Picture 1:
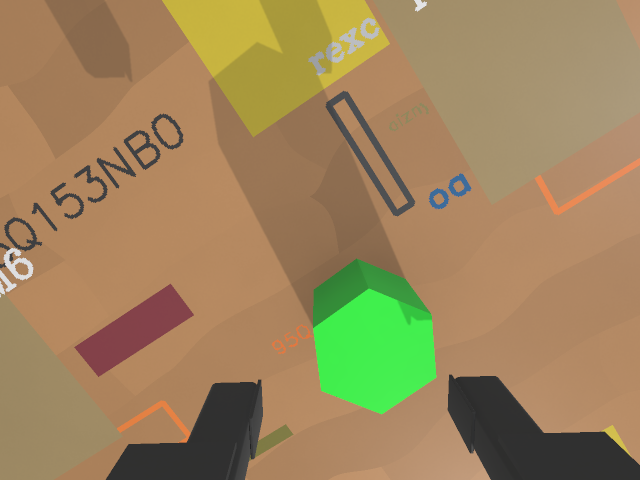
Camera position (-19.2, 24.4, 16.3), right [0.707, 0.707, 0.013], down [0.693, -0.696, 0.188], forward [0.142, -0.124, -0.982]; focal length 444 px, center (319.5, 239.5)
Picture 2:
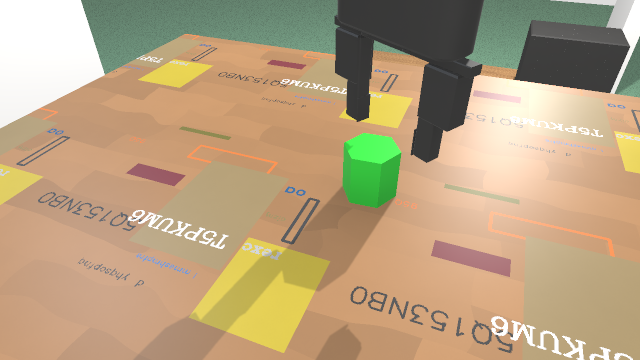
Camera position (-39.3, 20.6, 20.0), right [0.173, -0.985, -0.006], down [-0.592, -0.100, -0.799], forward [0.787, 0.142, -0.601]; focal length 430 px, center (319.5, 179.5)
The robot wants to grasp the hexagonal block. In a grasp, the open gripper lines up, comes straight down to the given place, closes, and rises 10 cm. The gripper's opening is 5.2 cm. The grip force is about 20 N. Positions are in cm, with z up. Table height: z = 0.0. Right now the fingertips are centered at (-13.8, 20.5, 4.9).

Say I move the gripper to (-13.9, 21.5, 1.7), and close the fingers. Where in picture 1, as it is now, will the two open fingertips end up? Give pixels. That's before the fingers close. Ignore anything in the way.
(290, 326) and (440, 323)

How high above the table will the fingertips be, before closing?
1.7 cm

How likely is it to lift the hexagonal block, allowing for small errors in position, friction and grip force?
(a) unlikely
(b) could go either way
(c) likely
c

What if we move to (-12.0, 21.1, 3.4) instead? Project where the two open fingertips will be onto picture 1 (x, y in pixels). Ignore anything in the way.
(320, 395) and (484, 391)
